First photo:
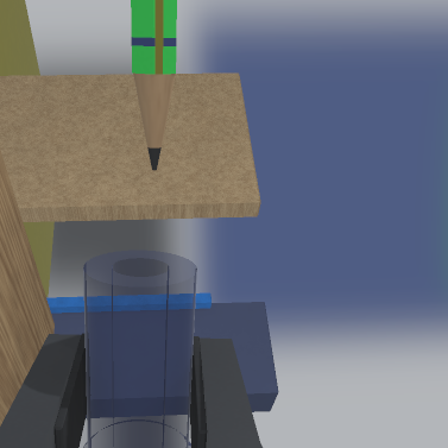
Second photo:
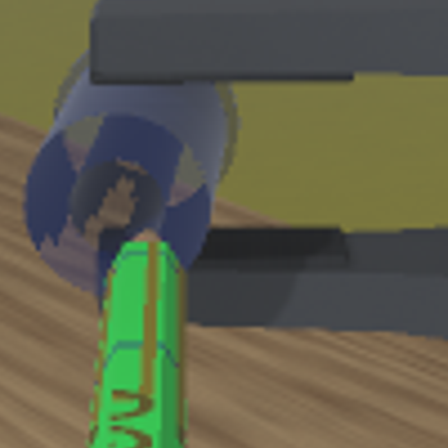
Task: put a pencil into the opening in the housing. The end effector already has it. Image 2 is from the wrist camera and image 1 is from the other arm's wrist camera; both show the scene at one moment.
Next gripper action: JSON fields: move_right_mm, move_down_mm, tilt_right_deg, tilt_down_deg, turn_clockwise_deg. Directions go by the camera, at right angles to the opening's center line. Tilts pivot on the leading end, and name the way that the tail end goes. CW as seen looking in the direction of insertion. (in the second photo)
{"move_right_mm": -5.3, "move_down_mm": 2.4, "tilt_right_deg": -3, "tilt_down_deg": -1, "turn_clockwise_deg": 0}
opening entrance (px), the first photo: (140, 267)
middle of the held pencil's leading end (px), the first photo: (154, 169)
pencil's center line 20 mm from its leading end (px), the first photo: (154, 44)
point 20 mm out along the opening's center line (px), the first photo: (141, 162)
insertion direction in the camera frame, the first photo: [-0.03, 0.93, 0.36]
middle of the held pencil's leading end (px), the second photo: (149, 231)
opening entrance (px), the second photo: (116, 207)
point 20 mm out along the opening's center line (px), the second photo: (100, 253)
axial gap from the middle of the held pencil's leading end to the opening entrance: 19.7 mm
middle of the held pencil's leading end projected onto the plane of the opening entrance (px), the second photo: (162, 187)
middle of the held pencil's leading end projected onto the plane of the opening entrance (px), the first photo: (152, 276)
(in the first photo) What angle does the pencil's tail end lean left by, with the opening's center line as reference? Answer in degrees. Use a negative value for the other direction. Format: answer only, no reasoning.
+1.2
